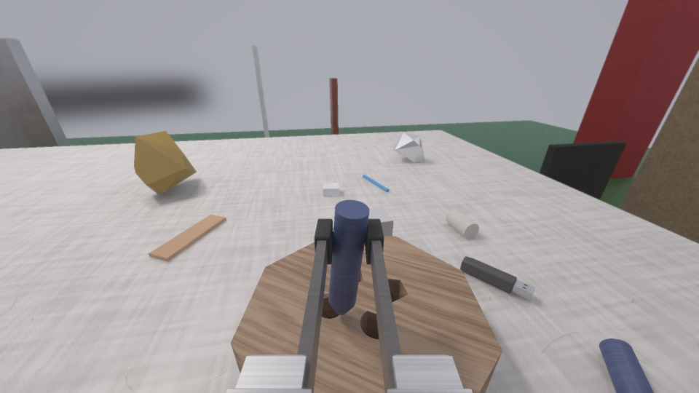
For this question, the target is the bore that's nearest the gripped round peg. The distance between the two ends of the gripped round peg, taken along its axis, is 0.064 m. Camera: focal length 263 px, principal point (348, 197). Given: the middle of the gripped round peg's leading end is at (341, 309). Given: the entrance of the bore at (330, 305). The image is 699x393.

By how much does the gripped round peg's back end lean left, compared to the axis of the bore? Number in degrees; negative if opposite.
-5
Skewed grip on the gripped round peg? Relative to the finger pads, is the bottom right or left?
Left
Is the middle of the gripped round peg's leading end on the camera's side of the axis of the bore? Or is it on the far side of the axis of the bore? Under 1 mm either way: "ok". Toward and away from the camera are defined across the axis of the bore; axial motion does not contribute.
Camera's side
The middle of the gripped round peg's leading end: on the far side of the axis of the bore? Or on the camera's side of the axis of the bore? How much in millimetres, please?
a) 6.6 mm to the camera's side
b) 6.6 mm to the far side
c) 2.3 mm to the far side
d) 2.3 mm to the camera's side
a
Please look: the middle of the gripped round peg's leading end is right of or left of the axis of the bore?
Right
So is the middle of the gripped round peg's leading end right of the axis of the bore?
Yes
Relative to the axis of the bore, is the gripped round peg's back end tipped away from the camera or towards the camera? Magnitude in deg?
Towards, 5°
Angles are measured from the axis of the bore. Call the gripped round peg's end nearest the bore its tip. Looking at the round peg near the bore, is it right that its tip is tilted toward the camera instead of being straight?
No
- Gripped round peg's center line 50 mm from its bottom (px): (349, 235)
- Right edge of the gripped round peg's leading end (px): (347, 309)
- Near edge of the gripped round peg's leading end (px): (341, 315)
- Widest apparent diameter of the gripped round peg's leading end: 12 px
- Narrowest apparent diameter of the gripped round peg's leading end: 10 px
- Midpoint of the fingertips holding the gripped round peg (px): (349, 231)
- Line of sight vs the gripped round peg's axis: 36°
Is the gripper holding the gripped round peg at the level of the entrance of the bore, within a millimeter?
No
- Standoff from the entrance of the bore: 3.9 mm
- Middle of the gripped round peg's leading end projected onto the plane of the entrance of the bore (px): (341, 314)
